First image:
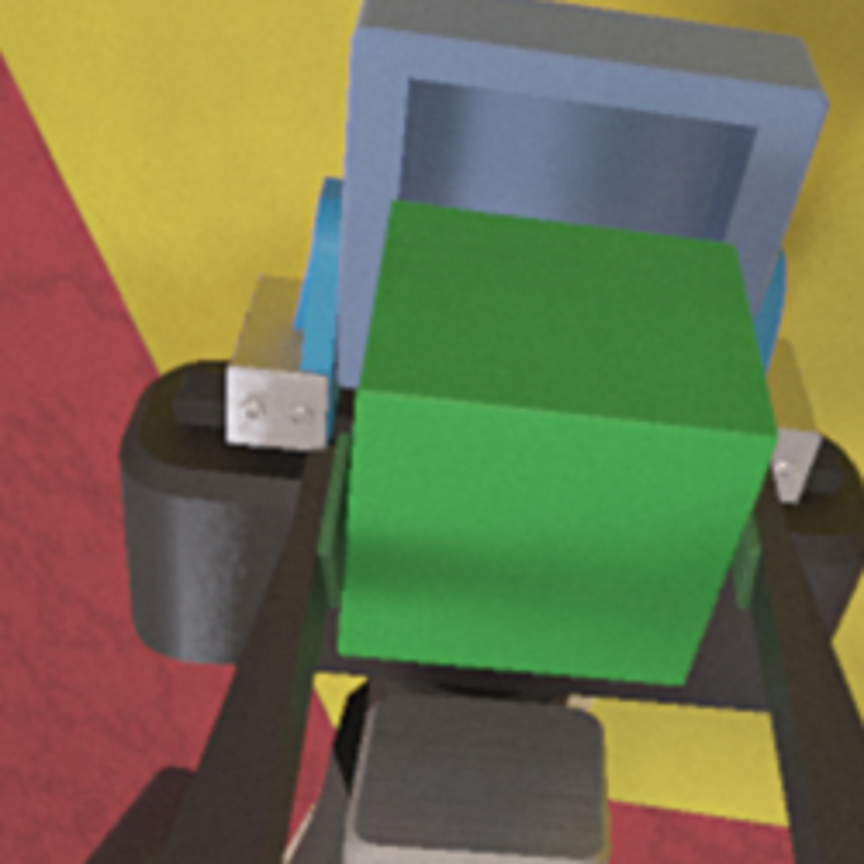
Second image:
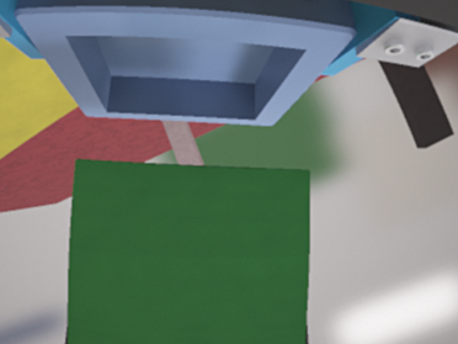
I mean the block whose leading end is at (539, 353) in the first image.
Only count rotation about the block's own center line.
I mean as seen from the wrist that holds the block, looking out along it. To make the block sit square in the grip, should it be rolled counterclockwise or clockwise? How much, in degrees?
Counterclockwise, 8.7 degrees
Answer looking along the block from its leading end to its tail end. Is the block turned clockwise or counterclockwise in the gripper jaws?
Counterclockwise
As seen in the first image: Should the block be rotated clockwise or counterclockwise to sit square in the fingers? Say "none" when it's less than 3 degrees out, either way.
Counterclockwise
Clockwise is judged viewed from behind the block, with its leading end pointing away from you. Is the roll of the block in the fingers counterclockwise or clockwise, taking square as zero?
Clockwise
